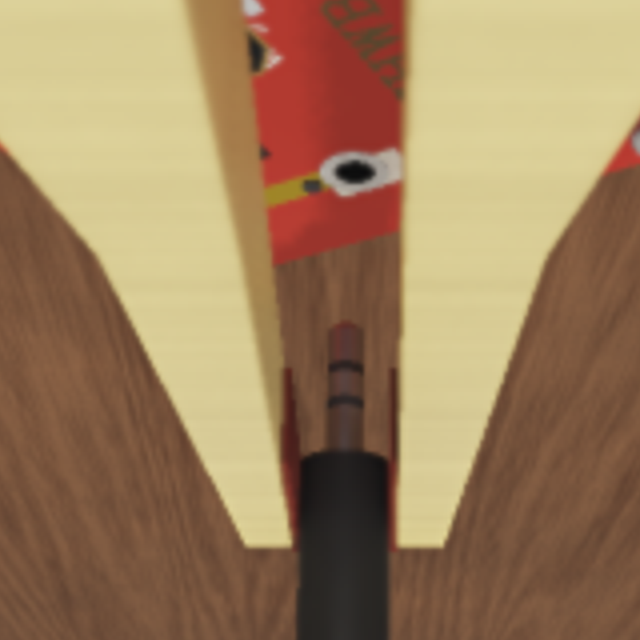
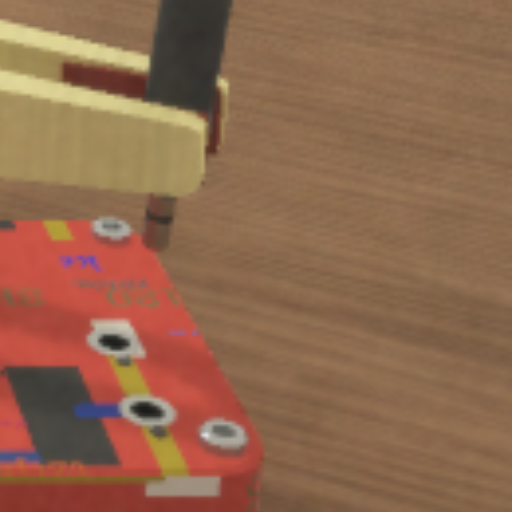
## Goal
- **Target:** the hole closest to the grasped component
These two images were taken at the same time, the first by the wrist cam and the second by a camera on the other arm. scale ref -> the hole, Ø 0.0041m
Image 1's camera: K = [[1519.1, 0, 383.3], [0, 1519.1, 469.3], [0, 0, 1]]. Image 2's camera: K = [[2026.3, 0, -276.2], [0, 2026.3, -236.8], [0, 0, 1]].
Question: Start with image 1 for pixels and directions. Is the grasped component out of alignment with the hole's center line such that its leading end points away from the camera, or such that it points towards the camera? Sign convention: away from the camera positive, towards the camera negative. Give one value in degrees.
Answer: -3

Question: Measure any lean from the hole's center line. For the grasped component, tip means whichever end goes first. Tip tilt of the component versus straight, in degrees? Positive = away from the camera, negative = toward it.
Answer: -3°

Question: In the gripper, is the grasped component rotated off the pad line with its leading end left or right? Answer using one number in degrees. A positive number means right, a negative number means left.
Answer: 0

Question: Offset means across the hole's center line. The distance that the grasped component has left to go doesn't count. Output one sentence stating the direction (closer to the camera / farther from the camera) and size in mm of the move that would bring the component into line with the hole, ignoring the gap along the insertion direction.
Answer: Move it 4 mm closer to the camera.

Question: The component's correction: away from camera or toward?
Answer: Toward the camera.

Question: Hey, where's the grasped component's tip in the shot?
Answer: (345, 327)

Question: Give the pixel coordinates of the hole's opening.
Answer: (354, 172)

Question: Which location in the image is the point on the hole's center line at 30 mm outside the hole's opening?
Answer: (352, 453)

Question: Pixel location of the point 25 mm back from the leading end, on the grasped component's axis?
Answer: (343, 577)

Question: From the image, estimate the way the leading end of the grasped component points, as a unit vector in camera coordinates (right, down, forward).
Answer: [0.00, -0.95, 0.32]

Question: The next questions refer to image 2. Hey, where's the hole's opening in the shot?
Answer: (113, 342)

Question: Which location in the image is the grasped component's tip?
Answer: (154, 246)

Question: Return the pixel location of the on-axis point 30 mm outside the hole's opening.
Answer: (135, 129)

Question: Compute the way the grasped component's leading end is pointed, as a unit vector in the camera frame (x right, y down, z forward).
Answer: [-0.10, 0.96, 0.27]

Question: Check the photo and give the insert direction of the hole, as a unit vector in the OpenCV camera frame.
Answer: [-0.04, 0.97, 0.25]

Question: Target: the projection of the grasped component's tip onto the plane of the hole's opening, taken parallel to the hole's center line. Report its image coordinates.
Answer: (142, 353)

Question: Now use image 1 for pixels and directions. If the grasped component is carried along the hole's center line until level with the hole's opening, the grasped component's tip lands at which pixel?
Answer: (347, 193)
